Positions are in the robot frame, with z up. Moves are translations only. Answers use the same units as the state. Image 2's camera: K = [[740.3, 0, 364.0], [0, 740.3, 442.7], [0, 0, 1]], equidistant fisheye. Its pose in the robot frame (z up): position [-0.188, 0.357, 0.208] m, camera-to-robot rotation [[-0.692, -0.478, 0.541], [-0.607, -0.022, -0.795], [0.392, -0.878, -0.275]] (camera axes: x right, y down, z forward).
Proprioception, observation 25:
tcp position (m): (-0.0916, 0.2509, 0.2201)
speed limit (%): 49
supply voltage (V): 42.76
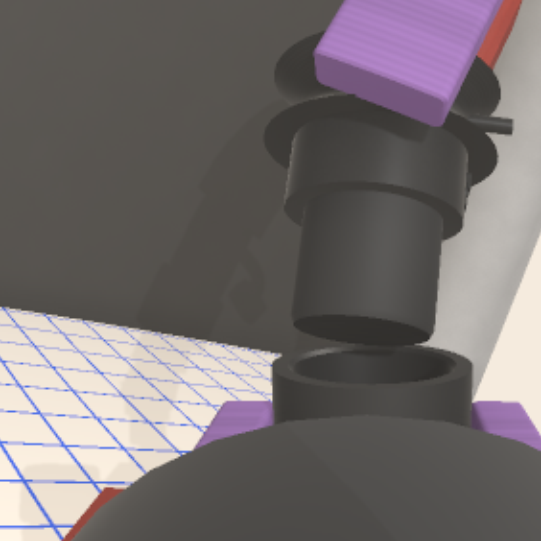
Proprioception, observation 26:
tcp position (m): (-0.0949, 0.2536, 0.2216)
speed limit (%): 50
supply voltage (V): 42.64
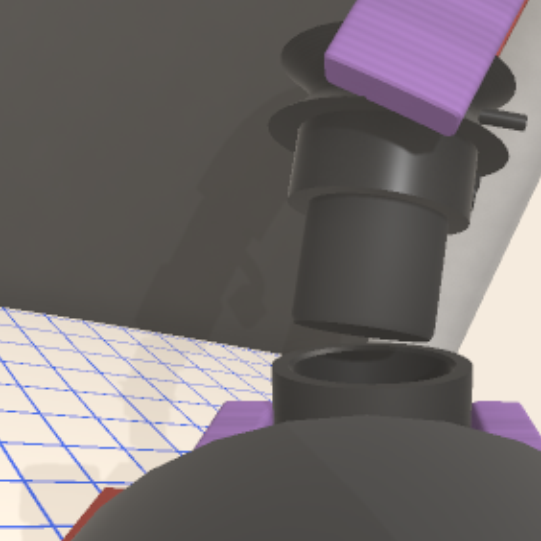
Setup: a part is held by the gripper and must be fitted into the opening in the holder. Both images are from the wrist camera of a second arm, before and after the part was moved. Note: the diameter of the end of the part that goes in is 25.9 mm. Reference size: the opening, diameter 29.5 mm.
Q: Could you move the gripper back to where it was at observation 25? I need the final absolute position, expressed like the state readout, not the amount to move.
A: (-0.0916, 0.2509, 0.2201)
